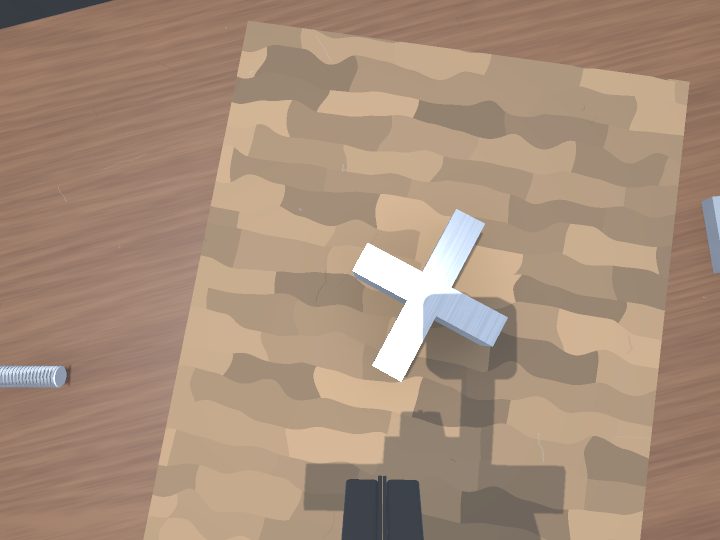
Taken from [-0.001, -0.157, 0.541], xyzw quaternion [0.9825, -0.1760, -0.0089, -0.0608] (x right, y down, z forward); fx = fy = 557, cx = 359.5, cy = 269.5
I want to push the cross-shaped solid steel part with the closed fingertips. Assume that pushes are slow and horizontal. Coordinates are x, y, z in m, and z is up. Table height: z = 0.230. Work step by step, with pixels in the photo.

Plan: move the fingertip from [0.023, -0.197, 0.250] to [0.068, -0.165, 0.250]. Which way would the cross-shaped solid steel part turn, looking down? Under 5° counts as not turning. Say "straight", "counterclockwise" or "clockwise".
Center of mass: [426, 296]
Path: [453, 393] to [512, 303]
Looking along the push, its line passes 0.039 m right of the center of mass.
Pushing on the right turns it counterclockwise.
Answer: counterclockwise
